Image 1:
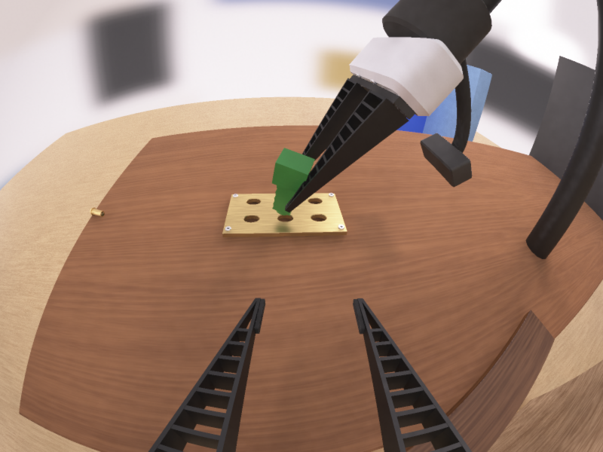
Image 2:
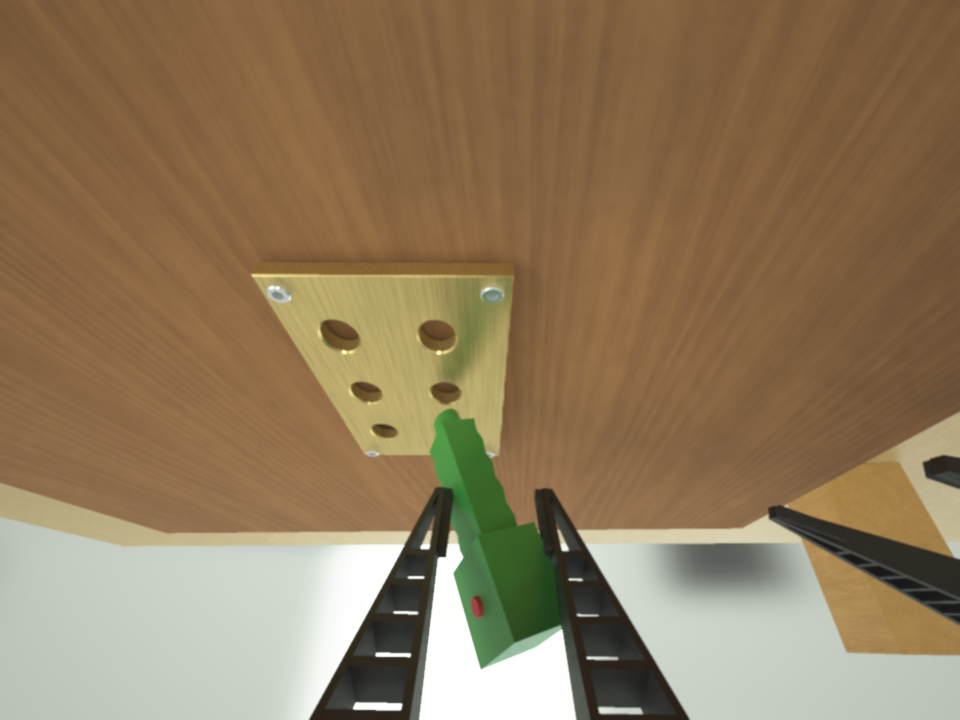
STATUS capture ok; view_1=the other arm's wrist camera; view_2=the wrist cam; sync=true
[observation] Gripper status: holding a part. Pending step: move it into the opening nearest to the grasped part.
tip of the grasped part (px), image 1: (282, 211)
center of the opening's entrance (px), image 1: (285, 217)
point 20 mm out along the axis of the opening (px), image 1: (285, 202)
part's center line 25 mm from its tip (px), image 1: (285, 197)
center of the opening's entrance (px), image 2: (445, 394)
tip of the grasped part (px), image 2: (445, 420)
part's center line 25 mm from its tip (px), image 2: (466, 478)
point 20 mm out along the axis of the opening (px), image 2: (442, 443)
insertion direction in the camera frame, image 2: [0.01, -0.83, 0.56]
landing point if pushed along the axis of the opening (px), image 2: (447, 398)
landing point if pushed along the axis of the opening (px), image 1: (282, 218)
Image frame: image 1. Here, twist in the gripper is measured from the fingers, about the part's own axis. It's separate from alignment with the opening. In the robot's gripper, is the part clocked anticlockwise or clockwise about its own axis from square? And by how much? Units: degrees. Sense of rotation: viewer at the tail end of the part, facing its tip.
19° clockwise
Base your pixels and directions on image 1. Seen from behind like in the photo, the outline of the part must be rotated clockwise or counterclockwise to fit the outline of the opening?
counterclockwise
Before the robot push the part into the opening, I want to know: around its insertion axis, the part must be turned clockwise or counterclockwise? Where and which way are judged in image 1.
Counterclockwise
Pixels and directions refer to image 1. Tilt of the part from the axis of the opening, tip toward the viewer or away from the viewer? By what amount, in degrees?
20° away
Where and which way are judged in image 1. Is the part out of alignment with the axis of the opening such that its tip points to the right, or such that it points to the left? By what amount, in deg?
8° left
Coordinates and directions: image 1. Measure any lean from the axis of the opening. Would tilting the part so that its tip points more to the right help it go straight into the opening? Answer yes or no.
yes
